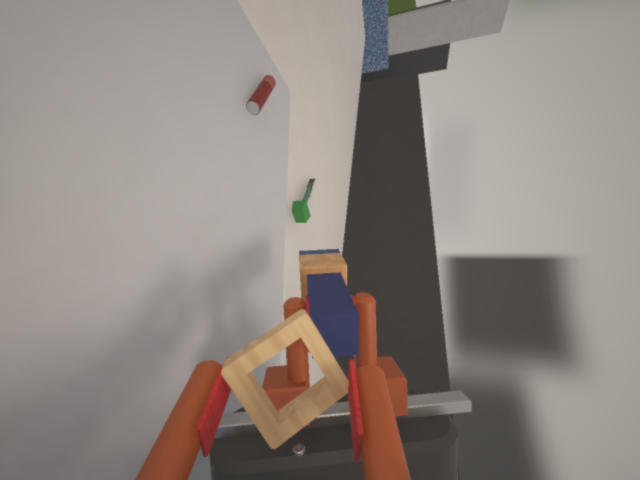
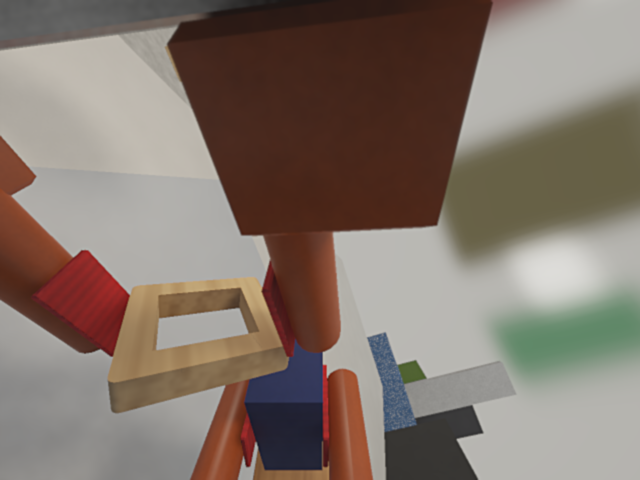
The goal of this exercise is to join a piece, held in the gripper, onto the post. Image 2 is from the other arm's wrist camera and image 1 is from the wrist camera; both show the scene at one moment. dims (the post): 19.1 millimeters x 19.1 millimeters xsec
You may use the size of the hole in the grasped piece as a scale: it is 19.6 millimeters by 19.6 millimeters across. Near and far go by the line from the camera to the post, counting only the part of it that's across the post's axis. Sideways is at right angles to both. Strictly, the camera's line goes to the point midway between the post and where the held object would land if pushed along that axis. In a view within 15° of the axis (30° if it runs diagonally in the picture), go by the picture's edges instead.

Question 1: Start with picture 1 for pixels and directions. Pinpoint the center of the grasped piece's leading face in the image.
[287, 370]

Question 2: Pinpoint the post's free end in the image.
[335, 336]

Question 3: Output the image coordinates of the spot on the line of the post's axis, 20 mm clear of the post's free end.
[343, 373]

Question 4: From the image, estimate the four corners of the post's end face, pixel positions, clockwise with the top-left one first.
[310, 316], [358, 313], [358, 354], [312, 358]

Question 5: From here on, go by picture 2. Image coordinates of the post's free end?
[287, 365]

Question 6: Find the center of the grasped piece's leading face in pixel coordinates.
[205, 336]

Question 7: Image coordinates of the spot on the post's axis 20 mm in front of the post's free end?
[282, 314]

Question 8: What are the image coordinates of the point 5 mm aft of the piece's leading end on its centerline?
[205, 318]

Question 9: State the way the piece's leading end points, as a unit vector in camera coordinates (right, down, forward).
[-0.16, 0.94, 0.30]

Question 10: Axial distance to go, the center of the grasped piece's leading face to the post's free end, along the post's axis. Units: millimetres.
14 mm

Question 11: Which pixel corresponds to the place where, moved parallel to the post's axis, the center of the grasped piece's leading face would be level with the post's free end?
[218, 371]

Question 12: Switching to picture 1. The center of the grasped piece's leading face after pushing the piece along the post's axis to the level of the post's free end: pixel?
[289, 343]

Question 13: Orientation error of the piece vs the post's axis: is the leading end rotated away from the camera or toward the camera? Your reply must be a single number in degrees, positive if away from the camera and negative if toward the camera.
+14

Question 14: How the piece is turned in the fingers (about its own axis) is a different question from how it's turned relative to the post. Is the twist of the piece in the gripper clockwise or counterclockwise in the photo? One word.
counterclockwise

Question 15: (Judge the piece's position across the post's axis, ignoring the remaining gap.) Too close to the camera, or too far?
Too far.

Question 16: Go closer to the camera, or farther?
Closer.

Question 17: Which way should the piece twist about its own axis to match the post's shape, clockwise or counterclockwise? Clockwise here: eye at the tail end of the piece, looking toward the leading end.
clockwise

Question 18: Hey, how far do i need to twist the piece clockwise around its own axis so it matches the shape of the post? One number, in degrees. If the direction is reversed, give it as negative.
+27

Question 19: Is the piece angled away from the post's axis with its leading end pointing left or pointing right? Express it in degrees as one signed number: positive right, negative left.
-10

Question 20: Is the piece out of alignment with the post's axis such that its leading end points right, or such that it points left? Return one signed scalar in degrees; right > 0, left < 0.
-10

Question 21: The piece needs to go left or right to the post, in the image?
Right

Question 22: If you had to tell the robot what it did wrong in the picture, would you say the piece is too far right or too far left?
I'd say it's too far left.

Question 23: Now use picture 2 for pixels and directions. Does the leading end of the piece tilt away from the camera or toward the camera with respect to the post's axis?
toward
